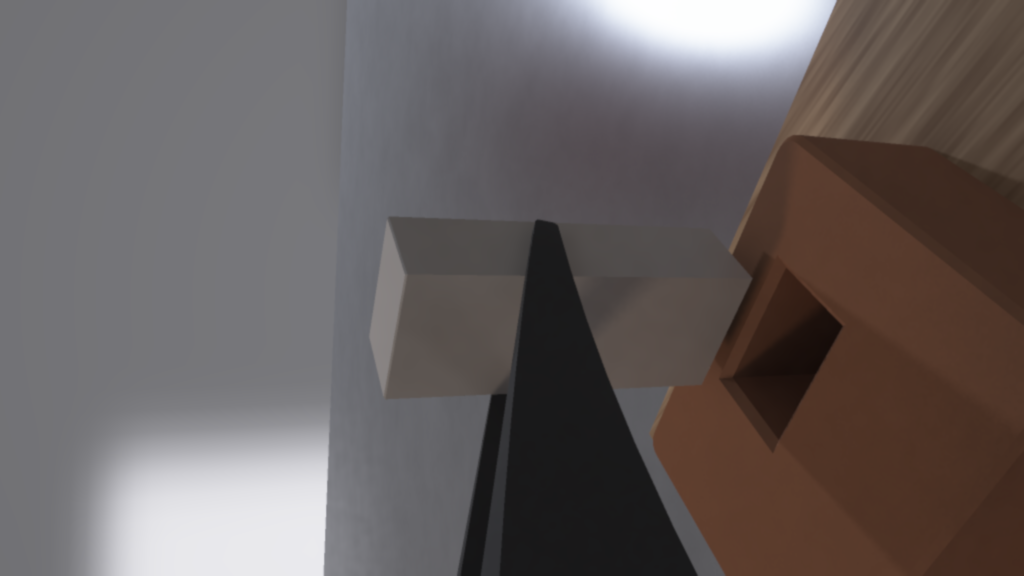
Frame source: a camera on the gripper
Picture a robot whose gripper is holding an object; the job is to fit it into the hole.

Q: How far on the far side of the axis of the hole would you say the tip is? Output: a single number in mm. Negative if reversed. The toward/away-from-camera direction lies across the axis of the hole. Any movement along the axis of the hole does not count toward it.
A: 16.5
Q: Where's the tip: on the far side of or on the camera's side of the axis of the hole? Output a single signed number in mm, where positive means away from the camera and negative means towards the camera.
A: 16.5
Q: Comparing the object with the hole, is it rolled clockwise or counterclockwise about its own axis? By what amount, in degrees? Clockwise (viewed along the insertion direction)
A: clockwise, 1°
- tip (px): [706, 307]
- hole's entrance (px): [775, 354]
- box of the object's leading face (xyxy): [666, 228, 753, 384]
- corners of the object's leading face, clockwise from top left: [710, 228], [753, 278], [702, 384], [666, 331]
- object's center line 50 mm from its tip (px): [511, 308]
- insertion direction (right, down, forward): [0.93, 0.00, 0.36]
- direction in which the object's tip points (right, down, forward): [0.93, 0.00, 0.36]
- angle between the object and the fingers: 73°
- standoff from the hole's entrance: 6.3 mm
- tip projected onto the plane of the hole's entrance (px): [728, 307]
